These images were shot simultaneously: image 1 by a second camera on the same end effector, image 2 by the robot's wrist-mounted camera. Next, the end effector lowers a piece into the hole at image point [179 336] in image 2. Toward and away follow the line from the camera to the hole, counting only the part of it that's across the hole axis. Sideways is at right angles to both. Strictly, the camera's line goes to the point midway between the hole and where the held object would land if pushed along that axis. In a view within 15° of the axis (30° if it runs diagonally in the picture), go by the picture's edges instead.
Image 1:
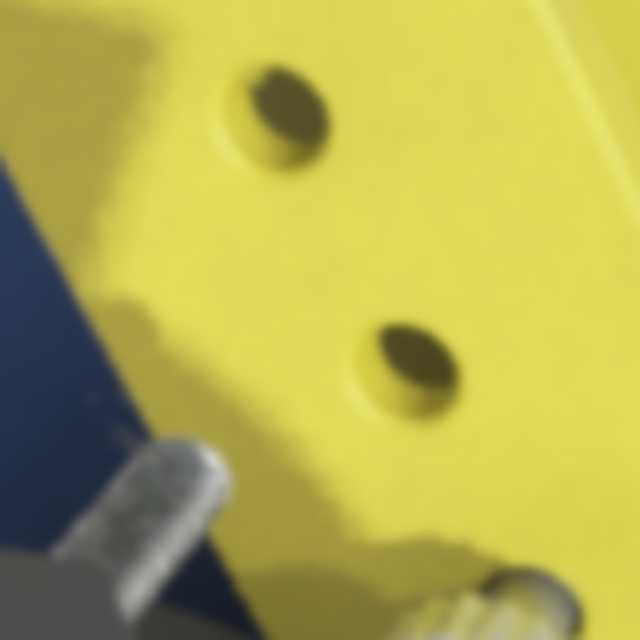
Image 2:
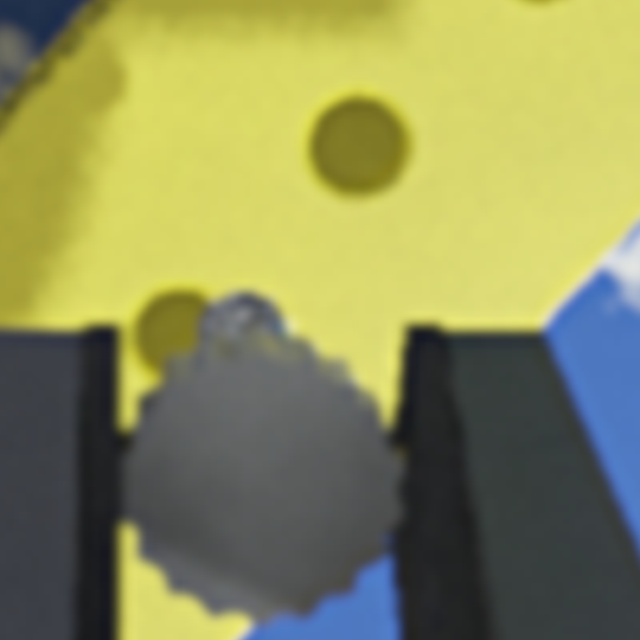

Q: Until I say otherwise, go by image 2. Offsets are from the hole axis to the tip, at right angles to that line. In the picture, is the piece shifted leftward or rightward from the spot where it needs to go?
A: It's shifted rightward.
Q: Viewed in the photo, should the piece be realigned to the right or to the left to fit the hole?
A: Left
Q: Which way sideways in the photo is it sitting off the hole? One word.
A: right
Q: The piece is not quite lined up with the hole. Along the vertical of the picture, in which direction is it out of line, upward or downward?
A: Upward
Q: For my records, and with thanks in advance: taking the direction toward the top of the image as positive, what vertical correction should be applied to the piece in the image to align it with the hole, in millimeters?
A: -5.2 mm
